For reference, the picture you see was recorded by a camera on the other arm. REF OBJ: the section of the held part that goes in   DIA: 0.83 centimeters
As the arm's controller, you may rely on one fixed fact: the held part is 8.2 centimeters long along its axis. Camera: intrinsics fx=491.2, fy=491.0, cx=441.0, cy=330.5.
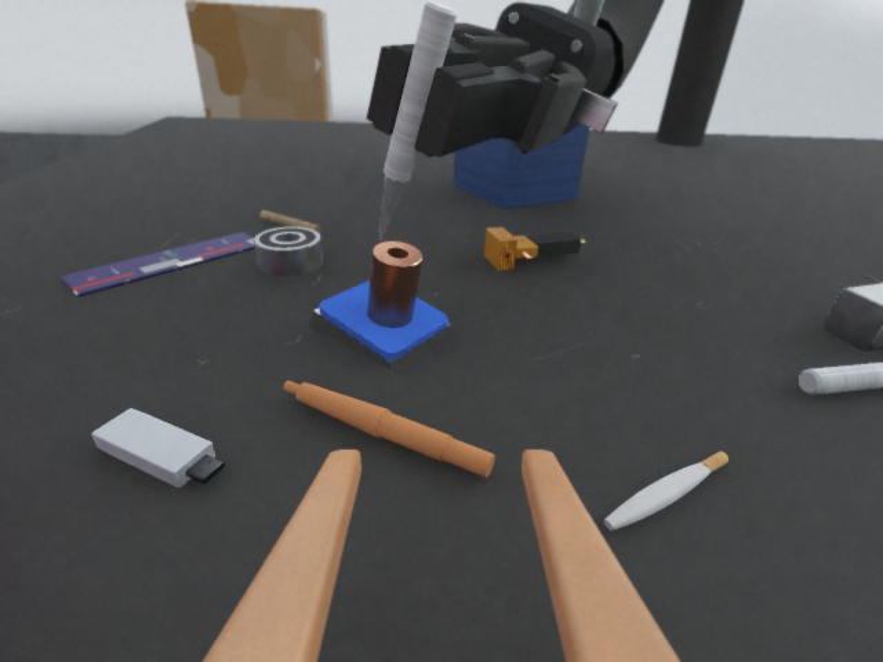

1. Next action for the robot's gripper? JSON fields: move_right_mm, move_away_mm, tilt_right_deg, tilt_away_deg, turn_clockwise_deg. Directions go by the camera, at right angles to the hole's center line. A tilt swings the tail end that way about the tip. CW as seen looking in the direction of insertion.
{"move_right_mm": 7.7, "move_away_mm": -3.7, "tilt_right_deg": -8, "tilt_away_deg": 4, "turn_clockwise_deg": 0}
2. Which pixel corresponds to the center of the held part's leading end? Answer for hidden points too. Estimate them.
x=380, y=238
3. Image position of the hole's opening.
x=397, y=252
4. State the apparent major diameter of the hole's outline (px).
22
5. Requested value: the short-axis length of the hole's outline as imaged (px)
10
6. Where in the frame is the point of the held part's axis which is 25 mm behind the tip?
x=395, y=181
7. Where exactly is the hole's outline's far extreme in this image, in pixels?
x=398, y=247
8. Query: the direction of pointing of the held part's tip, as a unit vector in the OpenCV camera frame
[-0.30, 0.72, 0.62]
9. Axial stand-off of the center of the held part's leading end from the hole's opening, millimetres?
3.3 mm
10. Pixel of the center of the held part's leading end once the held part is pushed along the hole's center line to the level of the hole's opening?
x=379, y=246
